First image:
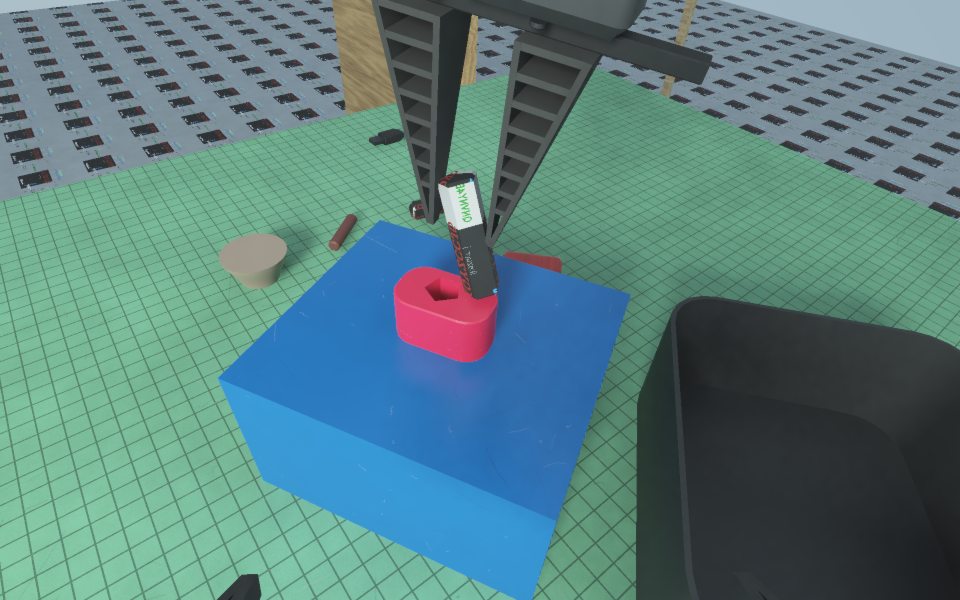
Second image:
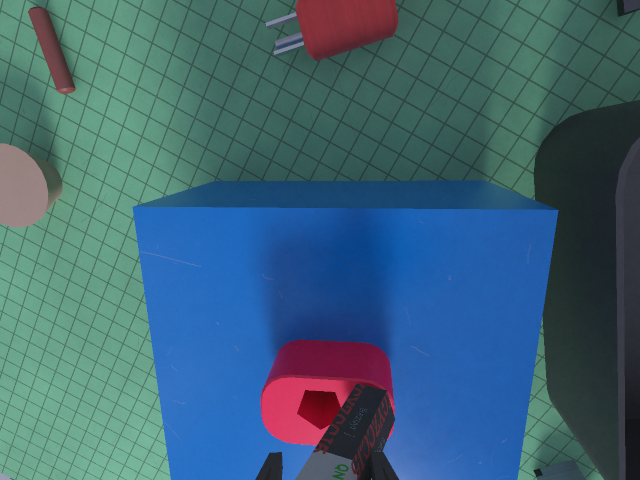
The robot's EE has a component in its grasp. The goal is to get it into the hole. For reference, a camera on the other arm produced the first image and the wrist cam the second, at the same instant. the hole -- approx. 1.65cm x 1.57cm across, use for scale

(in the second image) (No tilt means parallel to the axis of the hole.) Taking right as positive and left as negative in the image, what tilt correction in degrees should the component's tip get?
-17.1°
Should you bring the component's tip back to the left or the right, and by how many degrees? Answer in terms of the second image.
The left, 17.1°
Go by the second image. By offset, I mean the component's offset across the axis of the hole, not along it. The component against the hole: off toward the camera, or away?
toward the camera
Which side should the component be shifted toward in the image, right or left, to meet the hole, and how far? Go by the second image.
Left, 17.0 mm
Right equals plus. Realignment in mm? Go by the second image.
-17.0 mm
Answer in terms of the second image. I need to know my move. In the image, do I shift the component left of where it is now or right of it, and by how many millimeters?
Left of it, 17.0 mm
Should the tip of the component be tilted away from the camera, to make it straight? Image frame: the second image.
No
